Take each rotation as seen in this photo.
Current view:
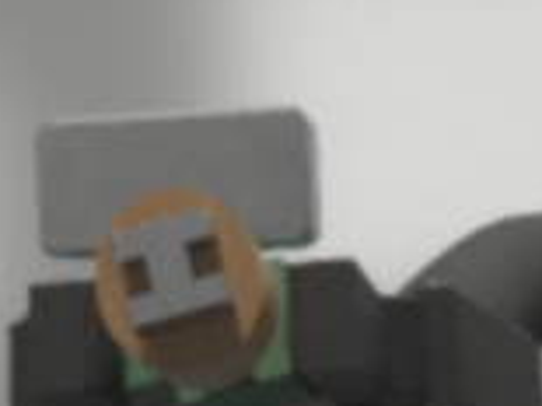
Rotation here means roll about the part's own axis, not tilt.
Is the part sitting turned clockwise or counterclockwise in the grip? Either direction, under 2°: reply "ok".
Counterclockwise

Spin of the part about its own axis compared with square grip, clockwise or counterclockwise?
Counterclockwise
